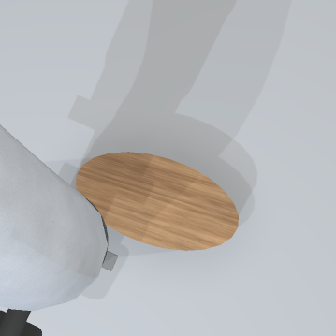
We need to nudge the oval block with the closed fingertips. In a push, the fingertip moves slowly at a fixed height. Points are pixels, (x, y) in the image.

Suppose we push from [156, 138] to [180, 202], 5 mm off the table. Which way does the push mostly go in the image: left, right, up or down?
down

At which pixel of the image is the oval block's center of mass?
[156, 201]

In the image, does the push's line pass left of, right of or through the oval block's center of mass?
Right of it

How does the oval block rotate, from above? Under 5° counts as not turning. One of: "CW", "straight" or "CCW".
CW
